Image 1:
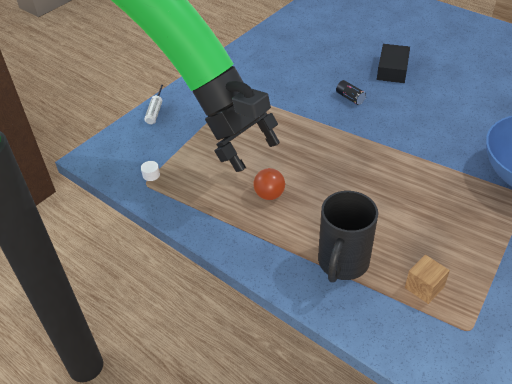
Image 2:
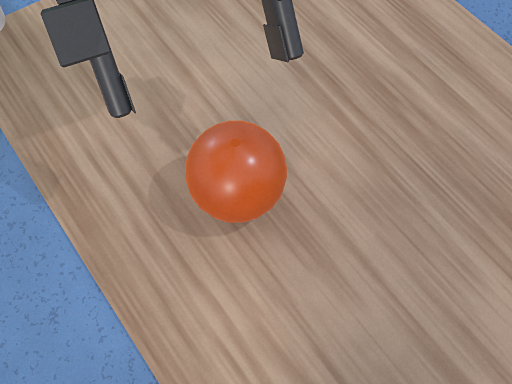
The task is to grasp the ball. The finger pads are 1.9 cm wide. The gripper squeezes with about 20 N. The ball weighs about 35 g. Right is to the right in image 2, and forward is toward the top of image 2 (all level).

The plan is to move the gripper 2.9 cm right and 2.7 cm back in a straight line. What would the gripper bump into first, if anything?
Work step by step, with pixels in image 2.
Path of the gripper's tip: (208, 84) to (278, 138)
Height above the table: 7.3 cm to 7.3 cm
Nothing is in the way.
Answer: Nothing
